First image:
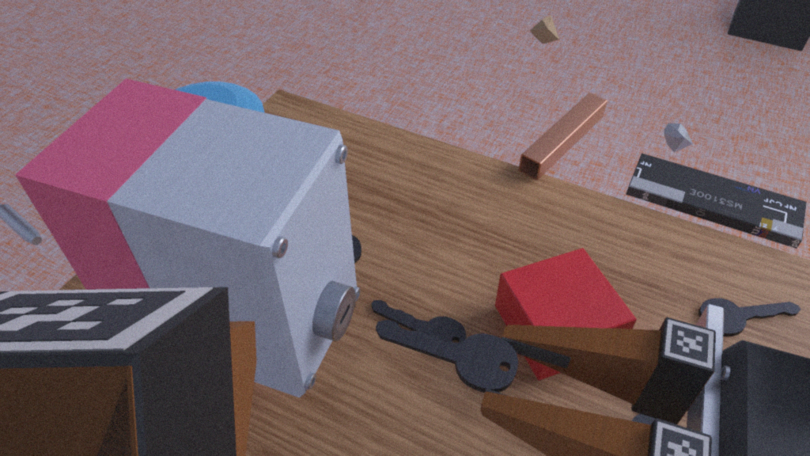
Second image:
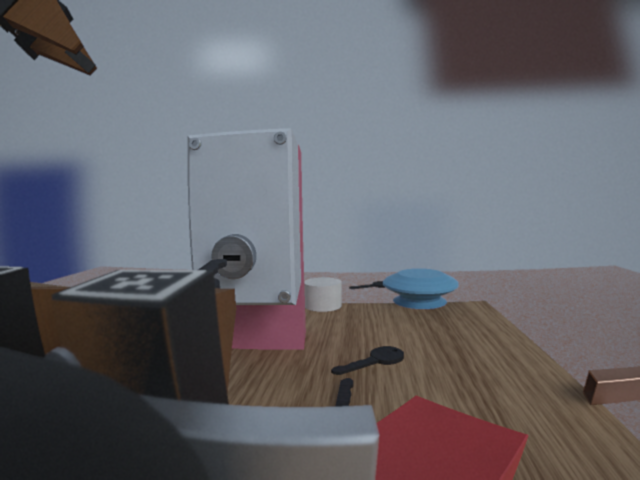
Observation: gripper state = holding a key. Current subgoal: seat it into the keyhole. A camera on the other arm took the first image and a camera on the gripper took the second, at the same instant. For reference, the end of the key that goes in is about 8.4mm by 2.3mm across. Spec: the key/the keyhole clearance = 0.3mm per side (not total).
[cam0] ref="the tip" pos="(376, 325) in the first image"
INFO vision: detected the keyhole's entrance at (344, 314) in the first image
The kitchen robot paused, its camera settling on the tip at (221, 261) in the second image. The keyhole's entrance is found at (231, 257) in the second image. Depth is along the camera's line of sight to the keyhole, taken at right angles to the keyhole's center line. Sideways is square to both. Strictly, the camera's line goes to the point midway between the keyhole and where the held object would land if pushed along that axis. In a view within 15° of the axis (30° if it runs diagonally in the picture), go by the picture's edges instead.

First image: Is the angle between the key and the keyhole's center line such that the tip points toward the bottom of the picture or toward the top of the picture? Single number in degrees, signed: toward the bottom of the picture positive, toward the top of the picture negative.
-1
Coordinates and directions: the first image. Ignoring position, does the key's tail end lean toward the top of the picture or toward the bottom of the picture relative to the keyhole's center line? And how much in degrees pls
down, 1 degree
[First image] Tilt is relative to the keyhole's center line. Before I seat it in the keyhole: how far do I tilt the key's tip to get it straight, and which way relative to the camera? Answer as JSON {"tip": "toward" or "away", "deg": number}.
{"tip": "away", "deg": 2}
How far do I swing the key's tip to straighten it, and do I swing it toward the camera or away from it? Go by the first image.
2°, away from the camera
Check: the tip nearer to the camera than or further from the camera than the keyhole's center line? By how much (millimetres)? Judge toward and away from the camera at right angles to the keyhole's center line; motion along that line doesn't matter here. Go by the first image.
nearer, 1.2 mm
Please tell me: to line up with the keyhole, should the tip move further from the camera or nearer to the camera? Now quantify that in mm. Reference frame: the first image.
further, 1.2 mm
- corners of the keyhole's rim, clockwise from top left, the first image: (349, 303), (349, 307), (340, 325), (339, 321)
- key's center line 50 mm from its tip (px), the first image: (505, 369)
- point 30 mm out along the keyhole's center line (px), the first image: (418, 337)
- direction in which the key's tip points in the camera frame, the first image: [-0.94, -0.28, 0.20]
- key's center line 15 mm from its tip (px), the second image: (211, 269)
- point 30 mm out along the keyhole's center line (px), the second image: (213, 270)
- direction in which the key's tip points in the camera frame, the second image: [0.00, -0.16, 0.99]
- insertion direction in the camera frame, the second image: [0.00, -0.11, 0.99]
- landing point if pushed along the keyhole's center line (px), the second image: (229, 256)
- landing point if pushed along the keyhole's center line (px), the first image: (343, 315)
